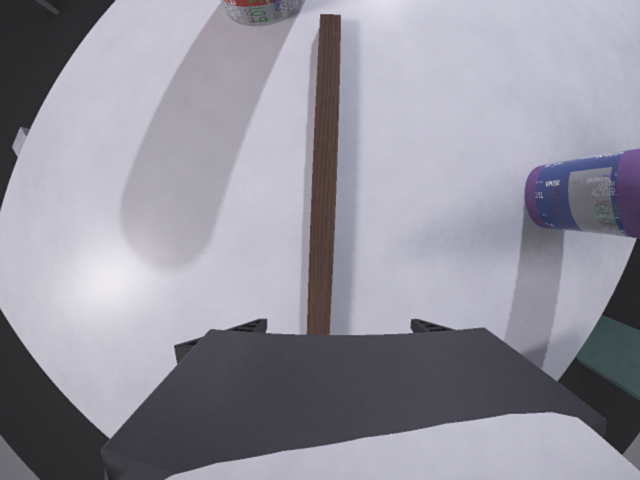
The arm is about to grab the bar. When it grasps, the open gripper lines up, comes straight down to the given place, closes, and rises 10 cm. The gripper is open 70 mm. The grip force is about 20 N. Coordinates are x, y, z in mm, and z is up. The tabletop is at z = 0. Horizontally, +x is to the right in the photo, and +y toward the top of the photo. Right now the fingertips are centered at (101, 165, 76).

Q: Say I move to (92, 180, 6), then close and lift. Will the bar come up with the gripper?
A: Yes.
